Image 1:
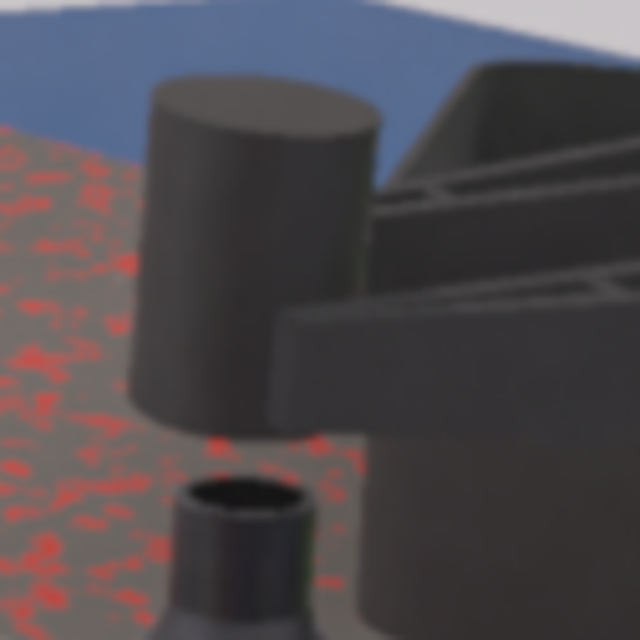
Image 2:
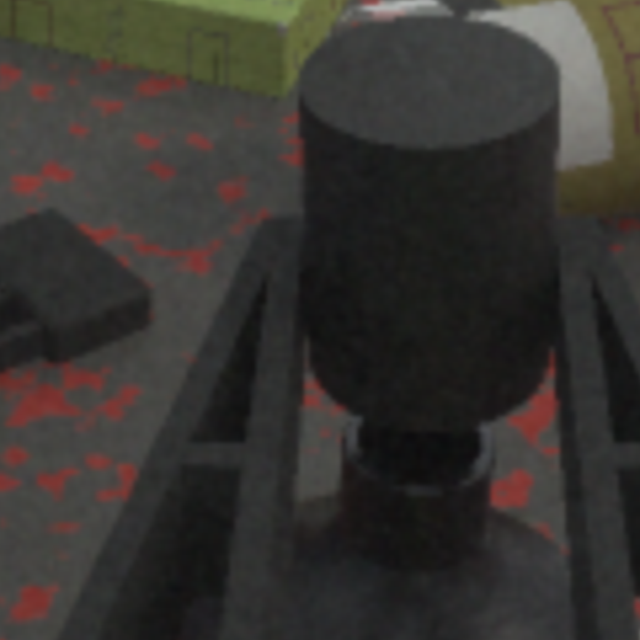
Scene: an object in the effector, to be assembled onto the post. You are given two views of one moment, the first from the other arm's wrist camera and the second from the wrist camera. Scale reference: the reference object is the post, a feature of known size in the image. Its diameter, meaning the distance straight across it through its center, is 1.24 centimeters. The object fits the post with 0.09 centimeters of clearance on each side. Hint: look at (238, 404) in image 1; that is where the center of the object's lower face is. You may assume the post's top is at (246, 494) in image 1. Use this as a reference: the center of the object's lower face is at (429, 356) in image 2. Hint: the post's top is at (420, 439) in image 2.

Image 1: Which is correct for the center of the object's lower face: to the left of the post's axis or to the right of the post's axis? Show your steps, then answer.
Leading end at (238, 404), post at (246, 494)
Gap along the axis ≈ 7.9 mm
Pushed straight on, it lands at (233, 494)
Its miss has a component of 12.2 px to the left
Scale that way ≈ 11.84 px/mm
Offset = 12.2 / 11.84 = 1.0 mm
Final answer: Left
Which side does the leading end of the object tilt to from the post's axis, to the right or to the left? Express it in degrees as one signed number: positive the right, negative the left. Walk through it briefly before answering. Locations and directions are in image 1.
Leading end at (238, 404)
20 mm back along its center line: (260, 173)
If it were straight, that would be at (251, 168)
The difference has a component of 9.8 px to the right
At about 12.28 px/mm, that's 9.8 / 12.28 = 0.8 mm
Its top leans asin(0.8 / 20) = 2° that way, so its leading end points to the left
Final answer: -2
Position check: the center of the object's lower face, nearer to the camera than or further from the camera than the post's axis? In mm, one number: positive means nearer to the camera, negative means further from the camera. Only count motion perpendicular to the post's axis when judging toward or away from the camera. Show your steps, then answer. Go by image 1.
Image 1: leading end at (238, 404), post at (246, 494)
Image 2: leading end at (429, 356), post at (420, 439)
Let g be the gap along the axis, d the offset away from image 1's camera, and s the offset to the right in image 1
s ≈ -1.0 mm
In image 1 it looks 7.4 mm out along the axis: 0.95 g + 0.31 d = 7.4
In image 2 it looks 0.1 mm across the axis (right is positive): 0.9 d - 0.43 s = 0.1
Solving: g = 7.9 mm, d = -0.4 mm
Final answer: 0.4
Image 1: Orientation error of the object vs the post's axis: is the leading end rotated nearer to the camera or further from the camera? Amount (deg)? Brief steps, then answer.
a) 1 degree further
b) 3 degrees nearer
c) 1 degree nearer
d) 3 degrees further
Leading end at (238, 404)
20 mm back along its center line: (260, 173)
If it were straight, that would be at (251, 168)
The difference has a component of 3.1 px nearer to the camera
At about 2.5 px/mm, that's 3.1 / 2.5 = 1.2 mm
Its top leans asin(1.2 / 20) = 3° that way, so its leading end points further from the camera
Final answer: d
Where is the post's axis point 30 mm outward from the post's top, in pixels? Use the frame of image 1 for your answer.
(265, 143)
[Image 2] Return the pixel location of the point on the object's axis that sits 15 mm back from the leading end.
(429, 201)
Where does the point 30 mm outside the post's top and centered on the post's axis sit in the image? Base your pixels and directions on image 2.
(449, 128)
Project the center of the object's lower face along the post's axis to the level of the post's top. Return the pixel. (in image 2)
(422, 431)
